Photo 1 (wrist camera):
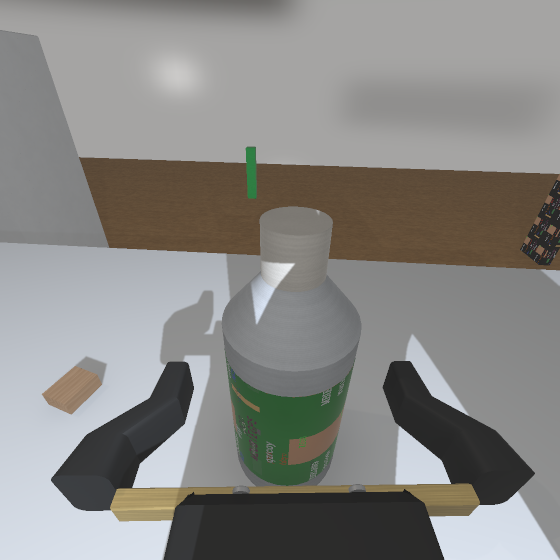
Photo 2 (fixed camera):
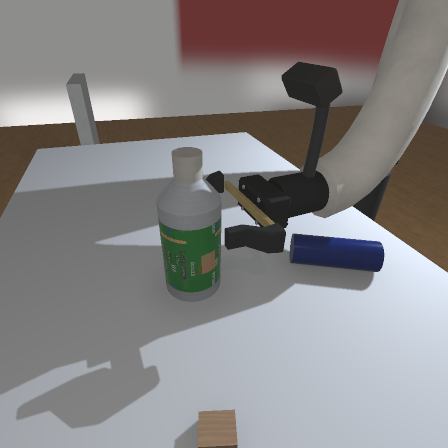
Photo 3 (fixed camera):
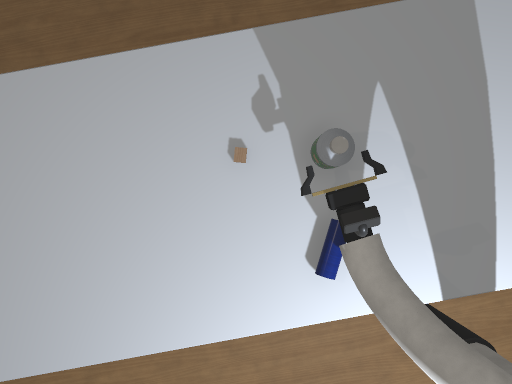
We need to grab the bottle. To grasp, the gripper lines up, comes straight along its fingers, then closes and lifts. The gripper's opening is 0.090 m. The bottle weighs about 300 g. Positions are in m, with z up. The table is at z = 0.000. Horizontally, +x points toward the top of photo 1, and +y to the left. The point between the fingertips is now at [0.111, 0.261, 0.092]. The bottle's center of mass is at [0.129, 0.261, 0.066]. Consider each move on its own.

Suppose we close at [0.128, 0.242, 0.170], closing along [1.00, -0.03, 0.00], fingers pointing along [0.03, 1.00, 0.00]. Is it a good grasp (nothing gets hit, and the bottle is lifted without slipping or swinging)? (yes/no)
no

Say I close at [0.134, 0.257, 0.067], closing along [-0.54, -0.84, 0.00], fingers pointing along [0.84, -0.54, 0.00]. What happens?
It's held firmly, and lifts cleanly.

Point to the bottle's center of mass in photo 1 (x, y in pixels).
[288, 379]

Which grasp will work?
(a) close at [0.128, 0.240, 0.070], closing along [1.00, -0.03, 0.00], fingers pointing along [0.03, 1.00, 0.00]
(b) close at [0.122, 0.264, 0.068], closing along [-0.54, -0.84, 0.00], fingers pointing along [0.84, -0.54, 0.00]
(b)

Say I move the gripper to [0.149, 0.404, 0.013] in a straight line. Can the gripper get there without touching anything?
No
